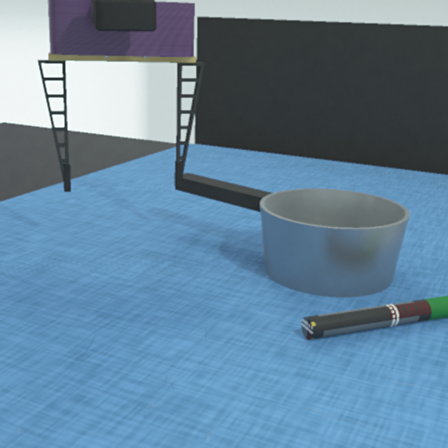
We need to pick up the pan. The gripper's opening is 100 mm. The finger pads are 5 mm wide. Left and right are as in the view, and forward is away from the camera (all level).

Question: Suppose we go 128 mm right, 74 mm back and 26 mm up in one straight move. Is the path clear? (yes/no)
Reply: yes
